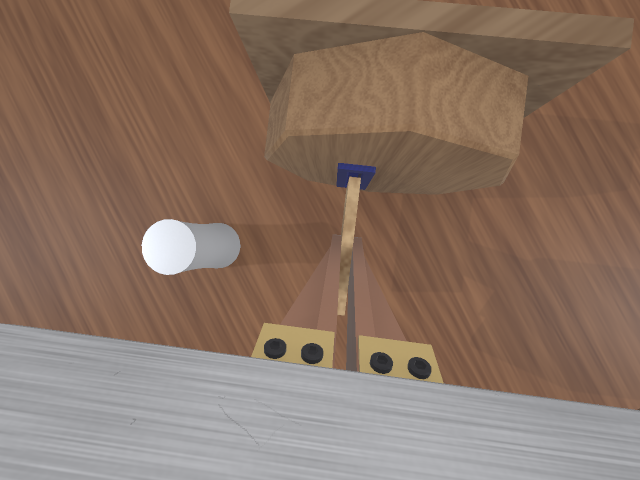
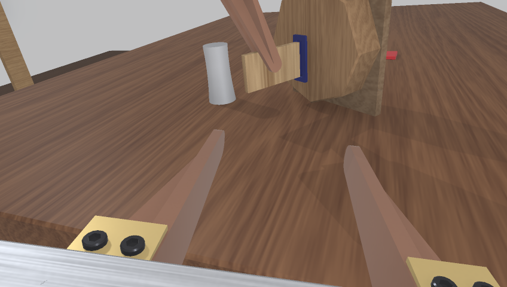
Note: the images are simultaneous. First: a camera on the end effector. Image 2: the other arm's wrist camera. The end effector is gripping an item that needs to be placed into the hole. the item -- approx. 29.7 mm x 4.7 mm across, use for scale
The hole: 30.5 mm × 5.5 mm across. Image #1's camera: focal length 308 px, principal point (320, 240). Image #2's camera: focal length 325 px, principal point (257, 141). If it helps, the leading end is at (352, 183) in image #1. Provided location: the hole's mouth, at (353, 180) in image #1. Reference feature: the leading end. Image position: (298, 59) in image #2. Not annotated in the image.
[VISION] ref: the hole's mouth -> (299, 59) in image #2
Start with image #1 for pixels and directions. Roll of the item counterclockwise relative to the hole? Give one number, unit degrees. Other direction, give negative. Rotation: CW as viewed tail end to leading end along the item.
0

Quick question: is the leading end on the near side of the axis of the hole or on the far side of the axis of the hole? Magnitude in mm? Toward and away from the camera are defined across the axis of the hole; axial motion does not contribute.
Far side, 0.1 mm
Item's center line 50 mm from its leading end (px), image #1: (339, 293)
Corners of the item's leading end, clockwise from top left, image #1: (349, 176), (361, 177), (355, 190), (346, 189)
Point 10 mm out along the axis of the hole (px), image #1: (350, 202)
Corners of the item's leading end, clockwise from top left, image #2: (295, 41), (299, 42), (300, 76), (296, 75)
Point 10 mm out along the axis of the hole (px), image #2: (290, 61)
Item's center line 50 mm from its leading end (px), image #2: (251, 72)
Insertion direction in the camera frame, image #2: [0.80, -0.33, 0.50]
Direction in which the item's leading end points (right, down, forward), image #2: [0.80, -0.33, 0.50]
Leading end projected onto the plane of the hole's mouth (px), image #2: (299, 59)
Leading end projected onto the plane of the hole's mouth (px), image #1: (353, 180)

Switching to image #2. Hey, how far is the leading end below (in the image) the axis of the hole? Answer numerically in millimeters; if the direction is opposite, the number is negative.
+0.1

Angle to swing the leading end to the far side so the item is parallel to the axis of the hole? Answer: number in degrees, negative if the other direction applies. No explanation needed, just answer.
0
